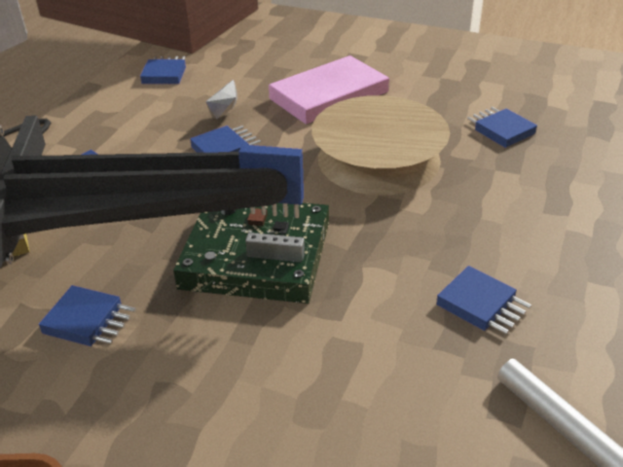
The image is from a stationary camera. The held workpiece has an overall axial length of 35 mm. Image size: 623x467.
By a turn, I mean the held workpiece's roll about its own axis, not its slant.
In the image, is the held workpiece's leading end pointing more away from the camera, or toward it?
away
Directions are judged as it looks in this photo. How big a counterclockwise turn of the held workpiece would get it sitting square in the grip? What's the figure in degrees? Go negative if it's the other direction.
14
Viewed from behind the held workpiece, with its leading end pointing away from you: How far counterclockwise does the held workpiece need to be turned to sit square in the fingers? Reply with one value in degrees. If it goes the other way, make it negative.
14
